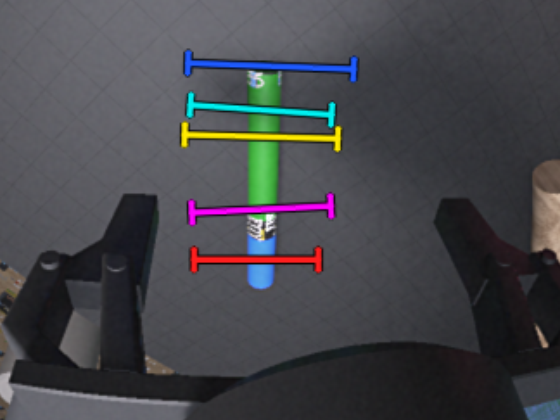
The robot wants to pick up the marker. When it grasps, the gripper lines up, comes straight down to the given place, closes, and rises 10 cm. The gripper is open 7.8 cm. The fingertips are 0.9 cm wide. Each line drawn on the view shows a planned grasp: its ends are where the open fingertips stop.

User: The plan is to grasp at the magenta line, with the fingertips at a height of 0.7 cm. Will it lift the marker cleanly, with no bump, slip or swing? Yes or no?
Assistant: Yes
